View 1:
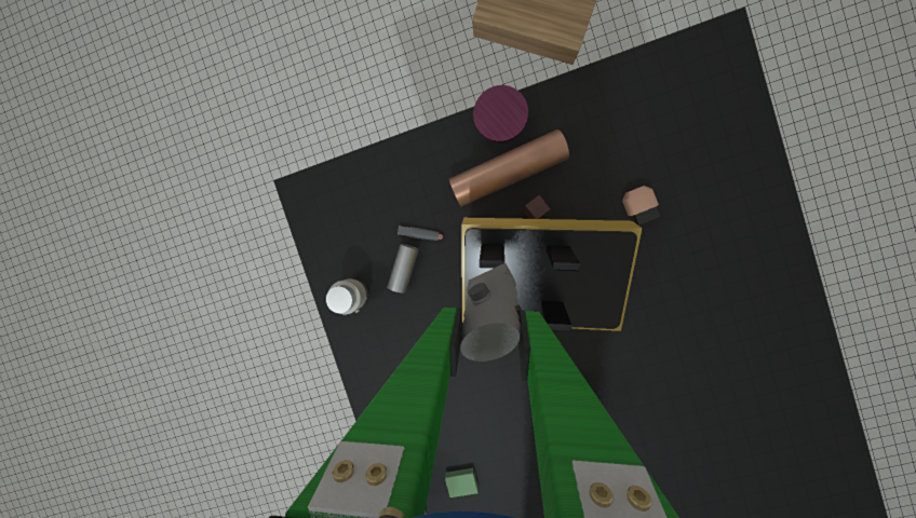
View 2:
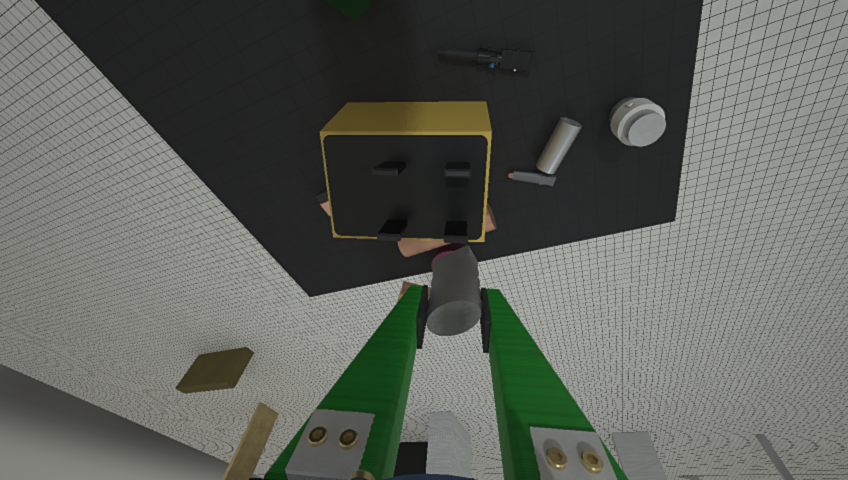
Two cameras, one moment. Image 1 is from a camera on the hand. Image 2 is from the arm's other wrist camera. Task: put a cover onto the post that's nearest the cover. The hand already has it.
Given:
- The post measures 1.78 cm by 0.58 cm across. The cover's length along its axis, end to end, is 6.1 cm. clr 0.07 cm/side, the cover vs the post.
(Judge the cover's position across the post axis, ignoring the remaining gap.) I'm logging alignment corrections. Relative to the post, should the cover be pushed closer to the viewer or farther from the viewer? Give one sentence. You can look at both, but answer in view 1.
It should be pushed farther from the viewer.

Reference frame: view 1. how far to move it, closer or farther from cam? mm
farther, 2.7 mm

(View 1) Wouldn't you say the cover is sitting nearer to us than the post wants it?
Yes

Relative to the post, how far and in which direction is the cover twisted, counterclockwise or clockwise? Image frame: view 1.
It's twisted 29° counterclockwise.

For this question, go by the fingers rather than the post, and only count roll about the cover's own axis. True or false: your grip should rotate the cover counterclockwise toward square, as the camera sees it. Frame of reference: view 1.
False

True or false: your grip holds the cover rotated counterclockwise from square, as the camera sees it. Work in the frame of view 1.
True
